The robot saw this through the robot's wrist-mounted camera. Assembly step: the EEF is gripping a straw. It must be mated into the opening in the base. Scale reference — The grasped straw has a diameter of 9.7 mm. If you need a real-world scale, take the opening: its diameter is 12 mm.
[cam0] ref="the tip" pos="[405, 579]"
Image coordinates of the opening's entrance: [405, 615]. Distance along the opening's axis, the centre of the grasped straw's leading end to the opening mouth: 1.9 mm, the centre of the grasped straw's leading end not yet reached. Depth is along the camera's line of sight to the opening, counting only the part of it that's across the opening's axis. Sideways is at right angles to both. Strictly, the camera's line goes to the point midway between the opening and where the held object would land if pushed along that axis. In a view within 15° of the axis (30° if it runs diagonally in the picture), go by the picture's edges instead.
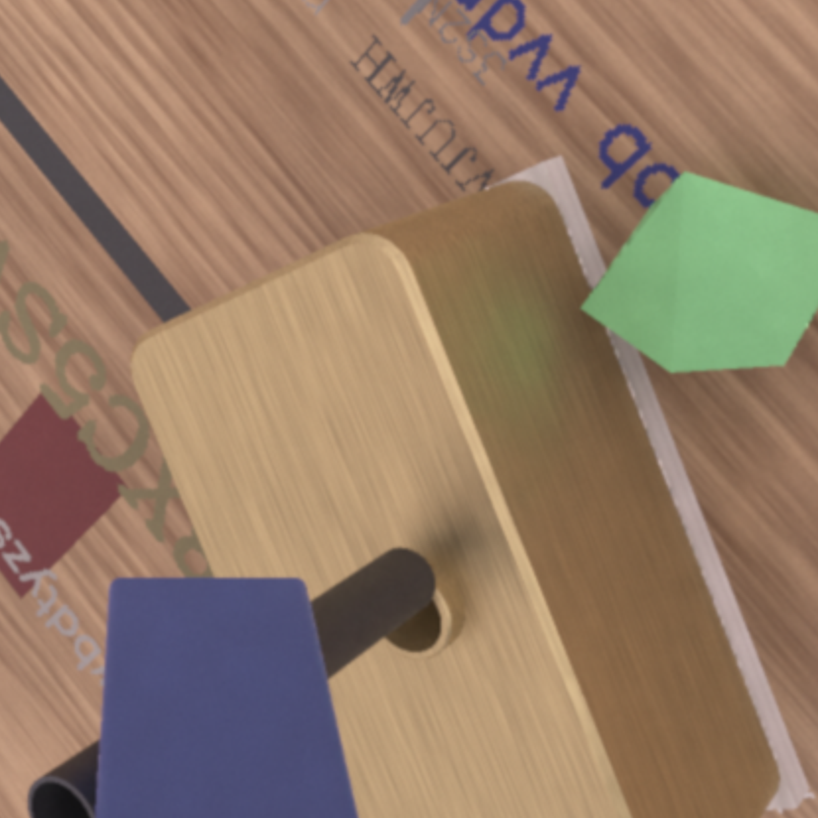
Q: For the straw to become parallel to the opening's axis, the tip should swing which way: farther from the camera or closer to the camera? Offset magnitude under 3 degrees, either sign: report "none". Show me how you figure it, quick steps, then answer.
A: If it were straight, the straw would be seen about 39° from end-on
It's seen about 34° from end-on
Its tail end leans 39 - 34 = 5° closer to the camera, so its tip points farther from the camera
Answer: closer
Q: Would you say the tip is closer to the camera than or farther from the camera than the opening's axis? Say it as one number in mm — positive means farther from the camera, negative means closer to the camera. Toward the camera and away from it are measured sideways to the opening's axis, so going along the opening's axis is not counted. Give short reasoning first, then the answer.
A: Tip at [405, 579], opening at [405, 615]
Gap along the axis ≈ 1.9 mm
Pushed straight in, it lands at [411, 574]
Its miss has a component of 30.1 px closer to the camera
Scale that way ≈ 5.28 px/mm
Offset = 30.1 / 5.28 = 5.7 mm
Answer: -5.7
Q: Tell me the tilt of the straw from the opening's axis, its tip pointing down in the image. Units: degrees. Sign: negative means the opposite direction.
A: 0
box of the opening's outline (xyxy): [371, 578, 441, 652]
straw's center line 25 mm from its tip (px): [317, 640]
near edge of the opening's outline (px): [431, 596]
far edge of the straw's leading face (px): [383, 595]
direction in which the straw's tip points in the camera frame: [0.61, -0.27, 0.75]
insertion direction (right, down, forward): [0.65, -0.32, 0.70]
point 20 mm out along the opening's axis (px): [332, 671]
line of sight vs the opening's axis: 40 degrees
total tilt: 5 degrees
